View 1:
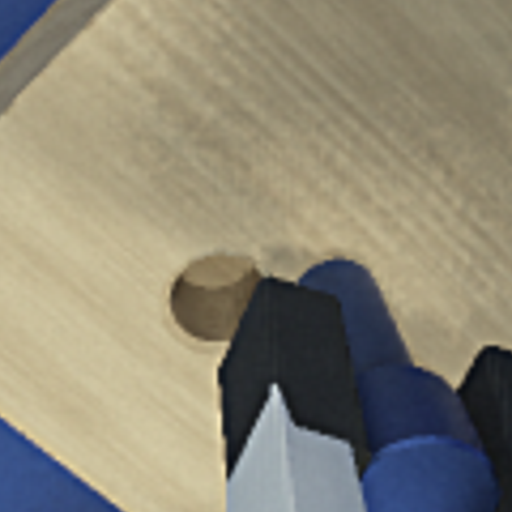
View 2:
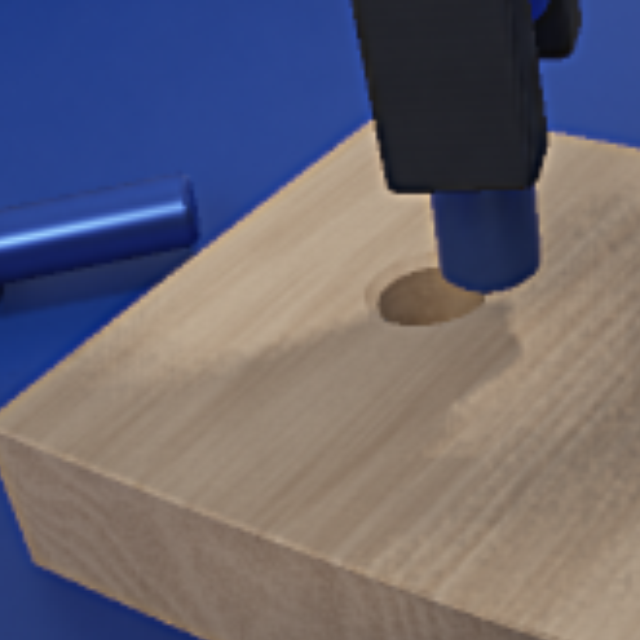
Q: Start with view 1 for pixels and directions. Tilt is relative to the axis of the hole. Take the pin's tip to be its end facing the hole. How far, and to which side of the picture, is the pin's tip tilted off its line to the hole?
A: 5° to the left
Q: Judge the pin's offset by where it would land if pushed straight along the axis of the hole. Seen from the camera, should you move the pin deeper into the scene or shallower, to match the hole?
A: Deeper
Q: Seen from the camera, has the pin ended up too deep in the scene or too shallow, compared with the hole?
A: Too shallow
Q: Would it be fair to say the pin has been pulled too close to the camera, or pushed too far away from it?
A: pulled
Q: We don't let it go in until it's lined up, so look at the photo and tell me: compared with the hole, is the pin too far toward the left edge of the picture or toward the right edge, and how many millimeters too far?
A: Toward the right edge, 13 mm
